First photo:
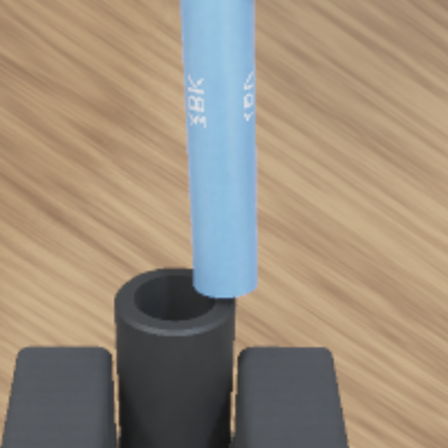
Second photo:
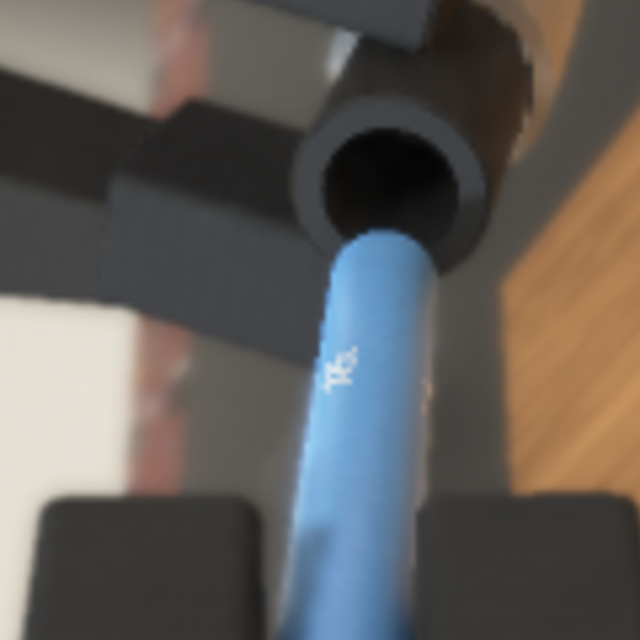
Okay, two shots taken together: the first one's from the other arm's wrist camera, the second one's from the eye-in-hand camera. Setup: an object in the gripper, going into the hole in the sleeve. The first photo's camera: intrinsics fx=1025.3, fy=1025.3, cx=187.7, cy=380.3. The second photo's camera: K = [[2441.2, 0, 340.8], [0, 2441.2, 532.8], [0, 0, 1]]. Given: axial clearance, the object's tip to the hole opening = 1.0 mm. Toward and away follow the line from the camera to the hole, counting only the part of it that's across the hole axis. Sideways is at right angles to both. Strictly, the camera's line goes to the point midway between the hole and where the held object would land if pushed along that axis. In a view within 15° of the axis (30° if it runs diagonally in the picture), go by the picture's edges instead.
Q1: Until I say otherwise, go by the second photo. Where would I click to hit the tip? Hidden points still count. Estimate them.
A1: (384, 281)

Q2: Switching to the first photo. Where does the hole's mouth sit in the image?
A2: (175, 297)

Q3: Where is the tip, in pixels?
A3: (225, 283)

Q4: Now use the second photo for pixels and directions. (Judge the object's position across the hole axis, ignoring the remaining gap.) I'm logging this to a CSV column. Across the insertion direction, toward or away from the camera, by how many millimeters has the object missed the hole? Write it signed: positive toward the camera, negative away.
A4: -5

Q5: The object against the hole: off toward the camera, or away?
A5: away

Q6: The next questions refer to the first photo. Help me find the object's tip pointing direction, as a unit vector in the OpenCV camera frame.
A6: [0.05, 0.86, 0.52]

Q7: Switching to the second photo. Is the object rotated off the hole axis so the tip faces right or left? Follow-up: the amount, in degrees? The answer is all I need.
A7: left, 6°

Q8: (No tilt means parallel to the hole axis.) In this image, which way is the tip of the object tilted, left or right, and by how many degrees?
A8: Left, 6 degrees

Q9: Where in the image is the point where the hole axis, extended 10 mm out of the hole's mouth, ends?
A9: (361, 259)

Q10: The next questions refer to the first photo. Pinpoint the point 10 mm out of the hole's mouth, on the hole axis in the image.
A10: (175, 209)

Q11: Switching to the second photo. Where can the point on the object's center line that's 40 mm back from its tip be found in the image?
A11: (349, 608)

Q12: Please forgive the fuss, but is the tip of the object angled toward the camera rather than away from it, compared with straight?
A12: No

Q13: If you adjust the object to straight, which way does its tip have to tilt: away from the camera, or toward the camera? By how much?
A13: Toward the camera, 4 degrees

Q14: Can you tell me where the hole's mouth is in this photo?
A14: (390, 194)

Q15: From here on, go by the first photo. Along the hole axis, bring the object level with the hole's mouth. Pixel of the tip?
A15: (225, 292)

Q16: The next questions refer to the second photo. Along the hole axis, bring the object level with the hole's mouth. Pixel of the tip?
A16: (386, 274)

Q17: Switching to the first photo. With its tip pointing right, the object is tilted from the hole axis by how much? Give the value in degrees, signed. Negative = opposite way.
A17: 3

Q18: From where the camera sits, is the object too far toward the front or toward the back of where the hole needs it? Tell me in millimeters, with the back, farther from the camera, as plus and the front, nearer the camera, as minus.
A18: +1 mm

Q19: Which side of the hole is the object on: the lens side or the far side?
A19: the far side
